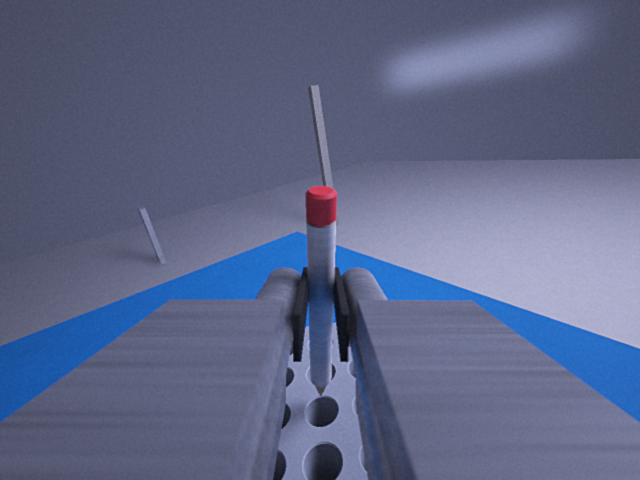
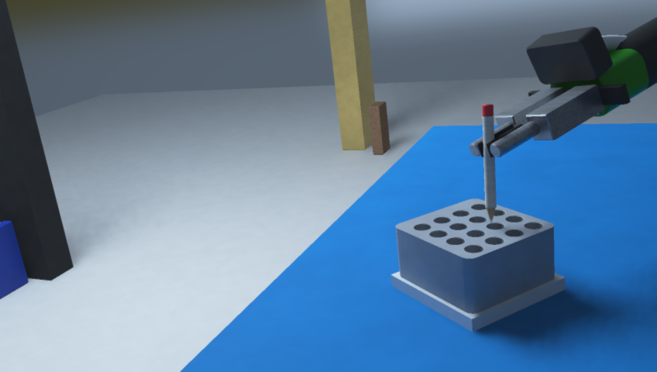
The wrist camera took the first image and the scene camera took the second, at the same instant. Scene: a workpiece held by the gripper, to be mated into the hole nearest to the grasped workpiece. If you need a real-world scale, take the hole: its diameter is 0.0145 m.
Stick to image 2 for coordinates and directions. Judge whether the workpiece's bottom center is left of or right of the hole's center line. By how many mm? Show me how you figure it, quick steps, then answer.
Bottom at (491, 222), hole at (495, 226)
Gap along the axis ≈ 4.1 mm
Pushed straight in, it lands at (491, 227)
Its miss has a component of 4.3 px left
Scale that way ≈ 1.24 px/mm
Offset = 4.3 / 1.24 = 3.5 mm
Answer: left, 3.5 mm
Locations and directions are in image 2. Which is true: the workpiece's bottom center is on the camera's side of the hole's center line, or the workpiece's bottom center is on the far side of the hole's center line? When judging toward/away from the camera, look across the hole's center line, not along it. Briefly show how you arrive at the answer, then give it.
Image 2: bottom at (491, 222), hole at (495, 226)
Image 1: bottom at (320, 395), hole at (321, 410)
Let g be the gap along the axis, d the offset away from image 2's camera, and s the offset to the right in image 2
s ≈ -3.4 mm
In image 2 it looks 2.8 mm out along the axis: 0.92 g + 0.38 d = 2.8
In image 1 it looks 5.8 mm out along the axis: 0.63 g - 0.61 d - 0.47 s = 5.8
Solving: g = 4.1 mm, d = -2.6 mm
Answer: camera's side
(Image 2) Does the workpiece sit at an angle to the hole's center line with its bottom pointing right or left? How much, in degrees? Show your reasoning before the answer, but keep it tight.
Bottom at (491, 222)
50 mm back along its center line: (489, 162)
If it were straight, that would be at (488, 165)
The difference has a component of 0.8 px right
At about 1.26 px/mm, that's 0.8 / 1.26 = 0.6 mm
Its top leans asin(0.6 / 50) = 1° that way, so its bottom points left
Answer: left, 1°
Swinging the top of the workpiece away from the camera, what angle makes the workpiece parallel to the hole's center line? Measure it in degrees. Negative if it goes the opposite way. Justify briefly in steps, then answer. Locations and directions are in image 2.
If it were straight, the workpiece would be seen about 68° from end-on
It's seen about 81° from end-on
Its top leans 81 - 68 = 13° away from the camera, so its bottom points towards the camera
Answer: -13
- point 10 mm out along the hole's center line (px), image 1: (317, 393)
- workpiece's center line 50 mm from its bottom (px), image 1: (320, 313)
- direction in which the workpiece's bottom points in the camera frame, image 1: [0.00, 0.86, 0.51]
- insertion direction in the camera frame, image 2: [0.12, 0.94, 0.31]
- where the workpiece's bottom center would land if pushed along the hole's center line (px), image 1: (322, 401)
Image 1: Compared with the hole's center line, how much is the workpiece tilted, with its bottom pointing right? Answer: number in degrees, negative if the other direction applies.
-7
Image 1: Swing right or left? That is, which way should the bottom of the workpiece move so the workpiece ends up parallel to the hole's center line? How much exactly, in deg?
right, 7°
